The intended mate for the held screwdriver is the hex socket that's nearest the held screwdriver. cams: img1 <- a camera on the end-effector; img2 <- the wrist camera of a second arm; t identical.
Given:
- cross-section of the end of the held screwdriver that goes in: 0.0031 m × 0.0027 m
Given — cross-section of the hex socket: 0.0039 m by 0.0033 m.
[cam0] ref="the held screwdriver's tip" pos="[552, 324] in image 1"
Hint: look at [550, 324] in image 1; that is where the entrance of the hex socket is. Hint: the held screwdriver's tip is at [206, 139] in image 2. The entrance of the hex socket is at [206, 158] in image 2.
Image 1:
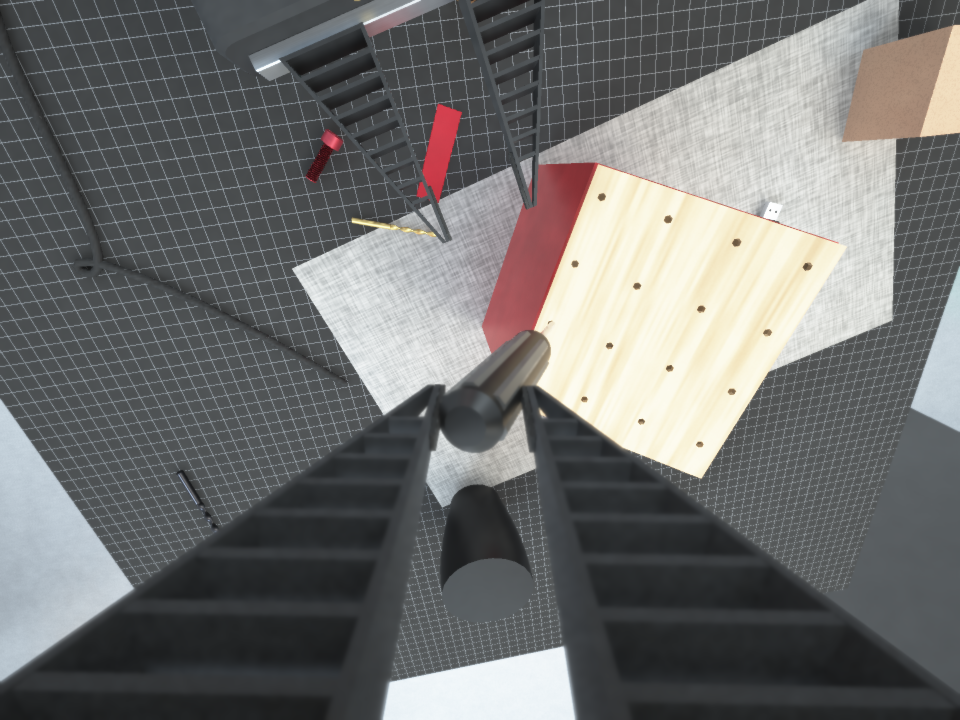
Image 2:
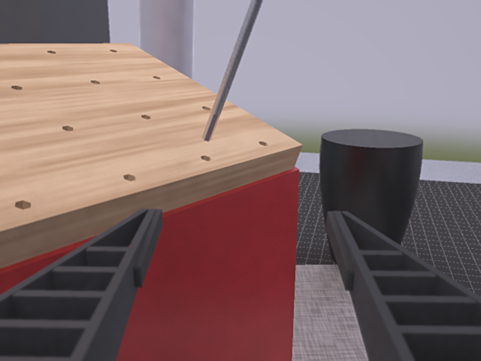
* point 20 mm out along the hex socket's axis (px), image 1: [548, 333]
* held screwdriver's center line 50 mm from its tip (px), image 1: [532, 347]
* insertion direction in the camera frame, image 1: [0.22, -0.30, 0.93]
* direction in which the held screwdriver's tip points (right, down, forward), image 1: [0.31, -0.25, 0.92]
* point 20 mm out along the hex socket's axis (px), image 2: [221, 102]
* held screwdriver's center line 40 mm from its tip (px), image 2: [250, 19]
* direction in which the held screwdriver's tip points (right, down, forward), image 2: [-0.34, 0.79, 0.52]
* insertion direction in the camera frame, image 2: [-0.27, 0.84, 0.46]
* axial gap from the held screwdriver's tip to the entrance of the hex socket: 0.0070 m
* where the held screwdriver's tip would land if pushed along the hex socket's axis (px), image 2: [200, 158]
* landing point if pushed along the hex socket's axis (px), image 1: [553, 321]
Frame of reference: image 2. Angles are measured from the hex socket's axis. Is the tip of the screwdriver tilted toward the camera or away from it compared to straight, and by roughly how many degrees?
Away from the camera, 4°
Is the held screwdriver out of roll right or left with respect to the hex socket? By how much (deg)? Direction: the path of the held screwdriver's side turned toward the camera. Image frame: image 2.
Can't tell exactly from this view: somewhere between 8 deg right and 48 deg right. A closer look or another angle would help.
